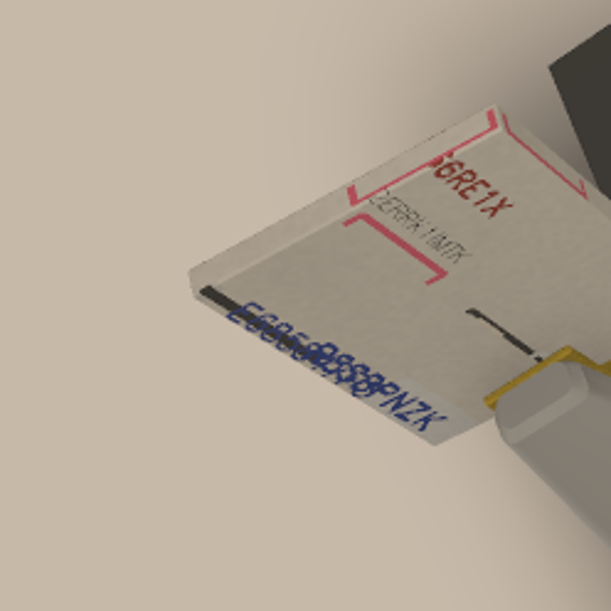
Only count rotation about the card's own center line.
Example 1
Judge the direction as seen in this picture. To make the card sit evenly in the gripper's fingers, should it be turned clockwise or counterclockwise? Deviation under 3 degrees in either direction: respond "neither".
counterclockwise
